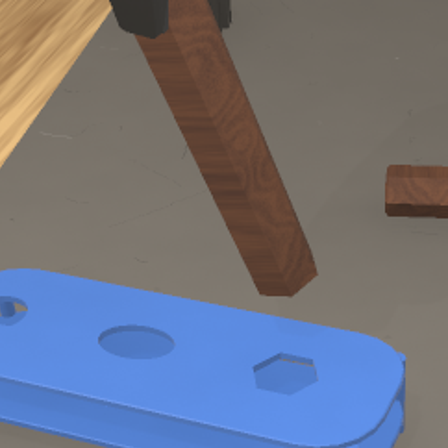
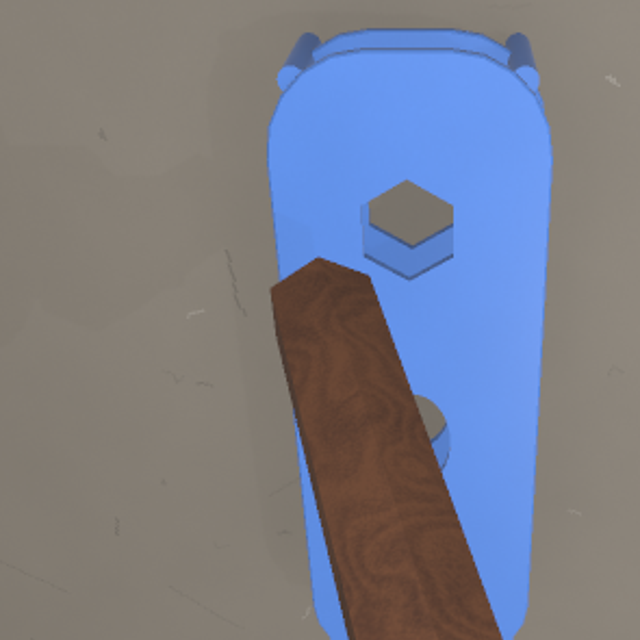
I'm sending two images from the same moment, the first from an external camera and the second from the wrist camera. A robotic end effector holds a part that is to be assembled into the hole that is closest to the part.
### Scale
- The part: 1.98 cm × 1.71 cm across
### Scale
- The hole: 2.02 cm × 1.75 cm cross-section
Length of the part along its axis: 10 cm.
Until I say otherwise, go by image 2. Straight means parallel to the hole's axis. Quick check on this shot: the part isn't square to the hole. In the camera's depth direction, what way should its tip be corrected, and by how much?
Away from the camera, 7.2°
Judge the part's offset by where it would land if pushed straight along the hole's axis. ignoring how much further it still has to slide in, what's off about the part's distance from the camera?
it's too far
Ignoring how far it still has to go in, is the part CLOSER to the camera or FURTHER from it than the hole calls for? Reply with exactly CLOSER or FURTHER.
FURTHER
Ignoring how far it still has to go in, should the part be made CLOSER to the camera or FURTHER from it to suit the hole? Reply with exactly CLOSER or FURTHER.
CLOSER
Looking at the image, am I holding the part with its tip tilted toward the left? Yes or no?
Yes
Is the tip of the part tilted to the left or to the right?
The tip is tilted to the left.
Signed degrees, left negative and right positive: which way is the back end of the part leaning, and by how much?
+17.0°
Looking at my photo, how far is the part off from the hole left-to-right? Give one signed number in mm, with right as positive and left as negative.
-13.2 mm
